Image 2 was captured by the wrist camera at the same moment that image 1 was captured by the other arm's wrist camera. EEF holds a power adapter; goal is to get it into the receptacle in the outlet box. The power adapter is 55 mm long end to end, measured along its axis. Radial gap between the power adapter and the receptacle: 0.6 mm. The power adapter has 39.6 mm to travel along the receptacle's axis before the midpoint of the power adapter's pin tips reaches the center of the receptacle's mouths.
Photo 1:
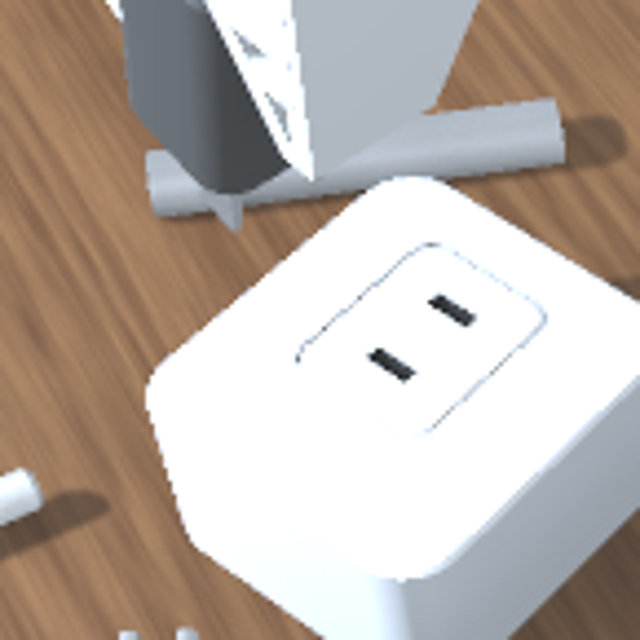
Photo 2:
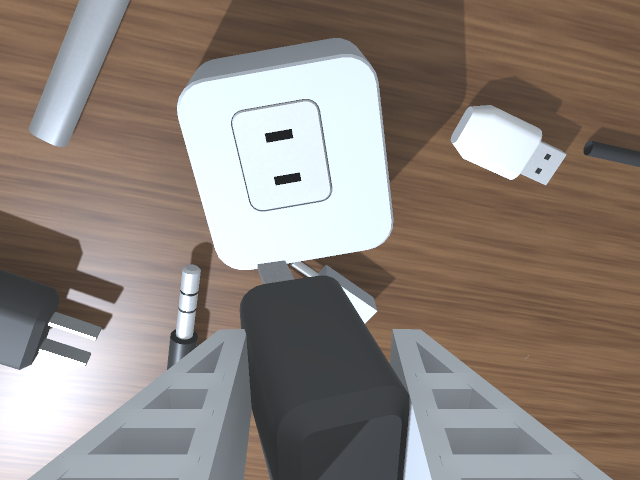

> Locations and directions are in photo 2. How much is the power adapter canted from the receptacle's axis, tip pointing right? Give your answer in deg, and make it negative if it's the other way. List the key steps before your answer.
Tip at [272, 288]
50 mm back along its center line: [341, 454]
If it were straight, that would be at [268, 467]
The difference has a component of 72.5 px right
At about 6.6 px/mm, that's 72.5 / 6.6 = 11.0 mm
Its back end leans asin(11.0 / 50) = 13° that way, so its tip points left
Final answer: -13
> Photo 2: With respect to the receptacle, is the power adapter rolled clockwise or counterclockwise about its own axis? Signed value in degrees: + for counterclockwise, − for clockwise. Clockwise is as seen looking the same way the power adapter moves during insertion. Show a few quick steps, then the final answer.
Across its tip, its midline runs from [258, 290] to [285, 286]
Matched to the receptacle, that would run from [258, 292] to [285, 284]
So it's rolled about 9° clockwise
Final answer: -9
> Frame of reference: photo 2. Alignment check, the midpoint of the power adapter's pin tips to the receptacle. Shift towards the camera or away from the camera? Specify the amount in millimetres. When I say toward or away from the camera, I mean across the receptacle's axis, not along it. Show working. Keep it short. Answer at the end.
Photo 2: tip at [272, 288], receptacle at [283, 157]
Photo 1: tip at [264, 188], receptacle at [422, 337]
Let g be the gap along the axis, d the offset away from photo 2's camera, and s the offset to the right in photo 2
s ≈ -2.7 mm
In photo 2 it looks 29.6 mm out along the axis: 0.33 g + 0.94 d + 0.03 s = 29.6
In photo 1 it looks 20.6 mm out along the axis: 0.65 g - 0.39 d - 0.66 s = 20.6
Solving: g = 39.6 mm, d = 17.7 mm
Final answer: 17.7 mm towards
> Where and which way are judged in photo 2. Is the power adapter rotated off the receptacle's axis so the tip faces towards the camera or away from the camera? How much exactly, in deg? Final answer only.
1° away
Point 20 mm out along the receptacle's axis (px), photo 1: [408, 240]
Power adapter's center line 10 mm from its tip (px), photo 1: [263, 141]
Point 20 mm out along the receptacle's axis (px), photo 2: [284, 184]
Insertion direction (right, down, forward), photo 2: [-0.06, -0.46, 0.89]
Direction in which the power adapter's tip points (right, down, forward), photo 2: [-0.28, -0.43, 0.86]
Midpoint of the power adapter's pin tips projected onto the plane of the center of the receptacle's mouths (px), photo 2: [273, 215]
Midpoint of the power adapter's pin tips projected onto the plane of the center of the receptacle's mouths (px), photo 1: [307, 389]
